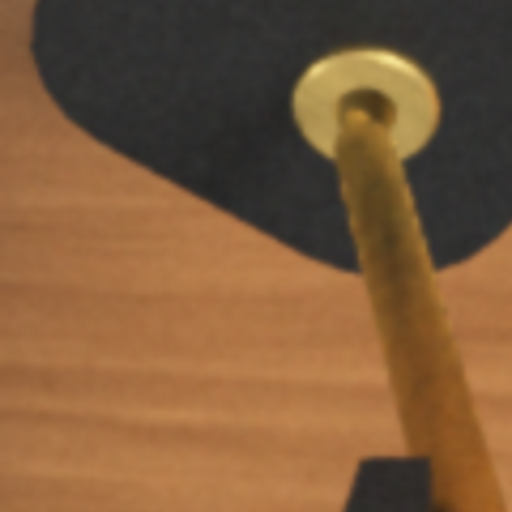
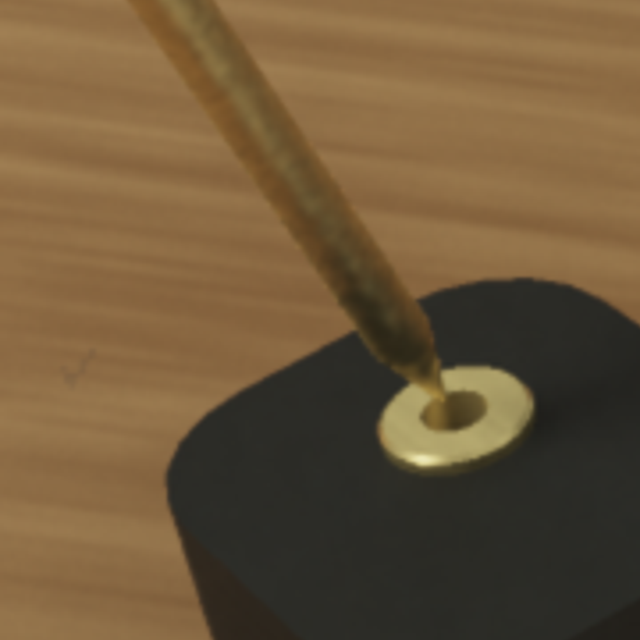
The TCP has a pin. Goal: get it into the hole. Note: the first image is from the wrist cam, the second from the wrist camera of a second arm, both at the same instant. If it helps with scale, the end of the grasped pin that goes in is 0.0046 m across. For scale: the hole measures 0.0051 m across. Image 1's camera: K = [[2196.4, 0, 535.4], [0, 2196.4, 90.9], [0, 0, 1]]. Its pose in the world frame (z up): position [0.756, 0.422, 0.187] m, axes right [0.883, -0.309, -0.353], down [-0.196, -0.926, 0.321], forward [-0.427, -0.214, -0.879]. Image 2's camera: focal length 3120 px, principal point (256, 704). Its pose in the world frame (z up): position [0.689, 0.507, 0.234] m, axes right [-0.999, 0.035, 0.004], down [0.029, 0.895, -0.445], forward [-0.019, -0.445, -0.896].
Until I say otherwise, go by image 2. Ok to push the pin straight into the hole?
Not yet. Tilt the pin's rear end 16° right and 7° farther from the camera, pivoting on its tip. Shift the pin 0.6 mm right and 2.4 mm farther from the camera. Then push it straight in.

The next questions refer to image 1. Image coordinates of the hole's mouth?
(365, 113)

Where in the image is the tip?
(353, 112)

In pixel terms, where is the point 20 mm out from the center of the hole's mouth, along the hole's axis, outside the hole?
(348, 282)

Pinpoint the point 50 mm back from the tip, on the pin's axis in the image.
(451, 467)

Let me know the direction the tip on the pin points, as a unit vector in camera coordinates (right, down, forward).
[-0.19, -0.40, 0.90]

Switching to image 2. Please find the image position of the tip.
(442, 398)

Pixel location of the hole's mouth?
(454, 411)

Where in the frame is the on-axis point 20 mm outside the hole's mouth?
(398, 180)

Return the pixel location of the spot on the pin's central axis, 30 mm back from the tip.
(243, 107)

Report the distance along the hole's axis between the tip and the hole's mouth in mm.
3.0 mm

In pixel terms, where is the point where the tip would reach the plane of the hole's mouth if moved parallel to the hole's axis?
(450, 431)

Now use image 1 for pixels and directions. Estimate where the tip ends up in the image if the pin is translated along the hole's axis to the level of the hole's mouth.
(356, 88)

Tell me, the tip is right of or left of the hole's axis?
left

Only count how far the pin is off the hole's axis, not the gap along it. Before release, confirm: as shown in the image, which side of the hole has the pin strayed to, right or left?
Left
